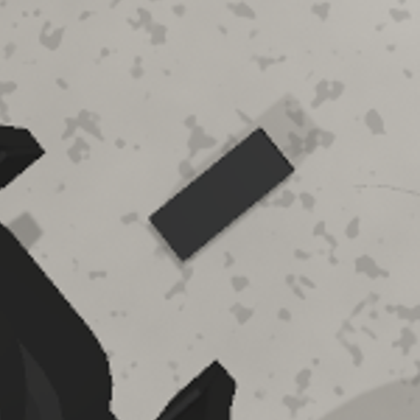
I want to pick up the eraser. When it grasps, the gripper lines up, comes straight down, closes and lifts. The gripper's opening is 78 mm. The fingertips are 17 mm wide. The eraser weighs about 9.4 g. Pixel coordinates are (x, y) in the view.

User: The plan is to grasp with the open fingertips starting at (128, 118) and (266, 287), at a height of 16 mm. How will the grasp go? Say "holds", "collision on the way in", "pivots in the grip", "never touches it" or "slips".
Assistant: never touches it
